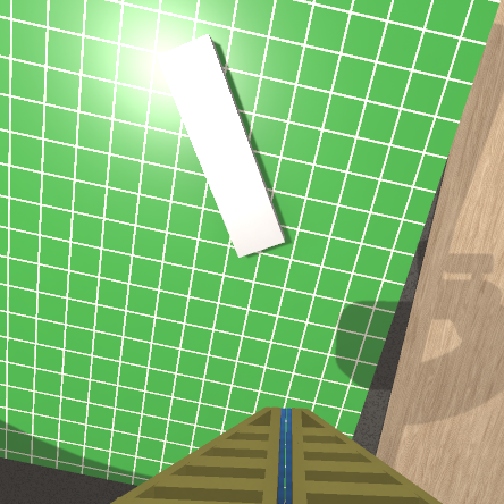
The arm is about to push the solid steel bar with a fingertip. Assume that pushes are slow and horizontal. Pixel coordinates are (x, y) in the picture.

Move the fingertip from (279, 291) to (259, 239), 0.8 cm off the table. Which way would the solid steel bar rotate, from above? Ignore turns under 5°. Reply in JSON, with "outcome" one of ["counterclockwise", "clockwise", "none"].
{"outcome": "none"}
